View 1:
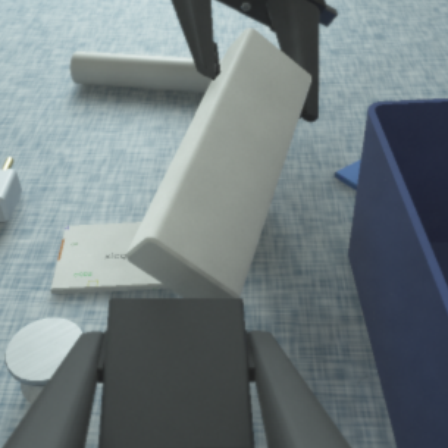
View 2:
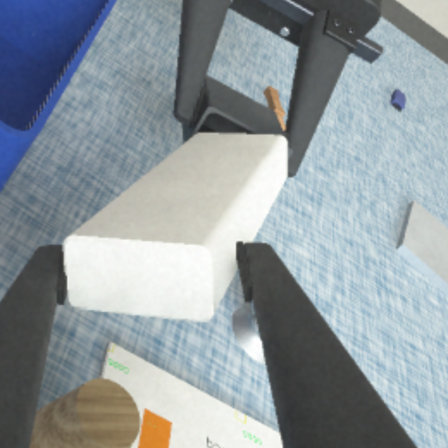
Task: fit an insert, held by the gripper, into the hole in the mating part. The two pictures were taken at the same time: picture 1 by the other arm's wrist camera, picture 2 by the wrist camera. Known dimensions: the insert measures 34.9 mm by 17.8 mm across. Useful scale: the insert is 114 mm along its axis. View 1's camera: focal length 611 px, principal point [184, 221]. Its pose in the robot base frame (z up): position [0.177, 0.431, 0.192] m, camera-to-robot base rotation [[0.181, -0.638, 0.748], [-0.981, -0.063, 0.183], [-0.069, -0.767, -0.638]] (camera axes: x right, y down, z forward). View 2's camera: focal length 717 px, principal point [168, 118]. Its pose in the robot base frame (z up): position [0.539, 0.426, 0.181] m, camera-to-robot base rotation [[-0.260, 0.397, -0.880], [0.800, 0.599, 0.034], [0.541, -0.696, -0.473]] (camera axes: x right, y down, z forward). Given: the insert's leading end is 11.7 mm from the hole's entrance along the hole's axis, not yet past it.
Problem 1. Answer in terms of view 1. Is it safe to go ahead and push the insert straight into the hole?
No. Tilt the insert's tail end 19 degrees left, pivoting on its tip. Roll it 32 degrees clockwise, as seen from its tail end. Move the insert 1.6 mm left and 1.5 mm farther from the camera. Then guide it straight in.
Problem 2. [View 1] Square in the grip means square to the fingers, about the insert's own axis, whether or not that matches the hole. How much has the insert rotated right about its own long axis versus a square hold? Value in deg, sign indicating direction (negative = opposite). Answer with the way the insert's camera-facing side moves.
2
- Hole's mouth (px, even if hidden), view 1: [176, 316]
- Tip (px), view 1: [181, 279]
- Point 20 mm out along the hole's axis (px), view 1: [176, 259]
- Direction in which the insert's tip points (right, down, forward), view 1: [-0.32, 0.73, -0.61]
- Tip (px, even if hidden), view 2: [239, 156]
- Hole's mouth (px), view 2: [238, 150]
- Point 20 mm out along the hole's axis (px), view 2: [243, 170]
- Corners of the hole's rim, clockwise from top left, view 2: [210, 109], [289, 151], [264, 189], [186, 148]
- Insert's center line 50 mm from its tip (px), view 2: [206, 195]
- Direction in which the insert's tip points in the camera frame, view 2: [0.30, -0.19, 0.94]
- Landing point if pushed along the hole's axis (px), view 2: [236, 144]
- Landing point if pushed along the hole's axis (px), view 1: [181, 313]
